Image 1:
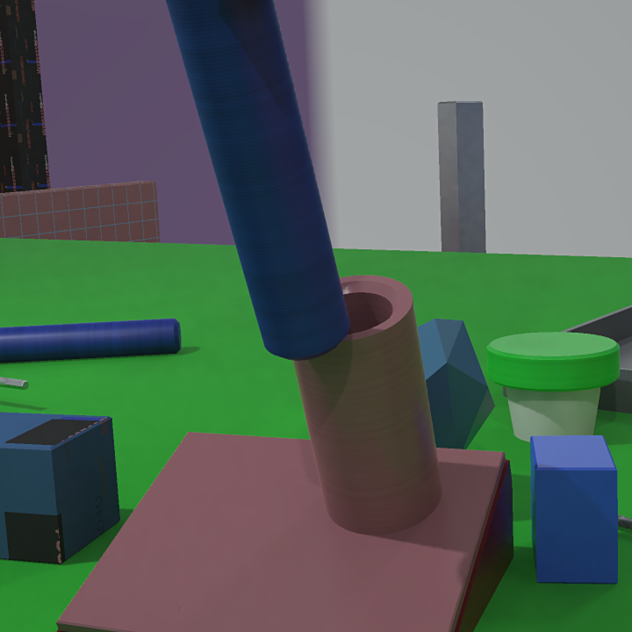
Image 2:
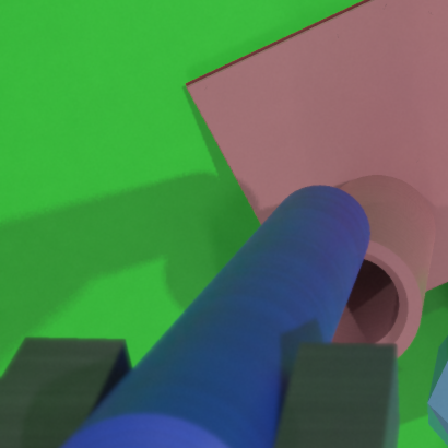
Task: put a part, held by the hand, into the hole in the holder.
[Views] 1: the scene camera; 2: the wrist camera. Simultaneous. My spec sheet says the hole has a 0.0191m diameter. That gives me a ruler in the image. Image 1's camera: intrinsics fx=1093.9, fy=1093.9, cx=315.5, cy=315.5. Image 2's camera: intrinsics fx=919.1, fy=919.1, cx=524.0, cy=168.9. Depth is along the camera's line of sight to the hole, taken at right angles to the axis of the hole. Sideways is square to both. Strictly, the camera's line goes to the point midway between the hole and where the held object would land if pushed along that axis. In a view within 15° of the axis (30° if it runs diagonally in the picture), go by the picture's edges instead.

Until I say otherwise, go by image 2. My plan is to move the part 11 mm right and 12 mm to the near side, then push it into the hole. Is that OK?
No. That move goes the wrong way. Tilt the part's rear end 2° to the far side, pivoting on its tip. Move the part 11 mm right and 12 mm to the far side. Then slide it straight in.
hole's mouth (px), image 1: (347, 307)
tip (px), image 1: (308, 341)
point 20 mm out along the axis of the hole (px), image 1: (331, 223)
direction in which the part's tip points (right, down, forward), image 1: [0.21, 0.84, 0.49]
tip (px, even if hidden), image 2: (322, 230)
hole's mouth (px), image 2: (348, 307)
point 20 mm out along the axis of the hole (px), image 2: (331, 349)
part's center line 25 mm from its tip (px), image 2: (298, 269)
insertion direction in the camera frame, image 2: [-0.04, -0.22, 0.97]
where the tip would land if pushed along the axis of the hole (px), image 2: (323, 227)
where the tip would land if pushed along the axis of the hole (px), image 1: (310, 347)
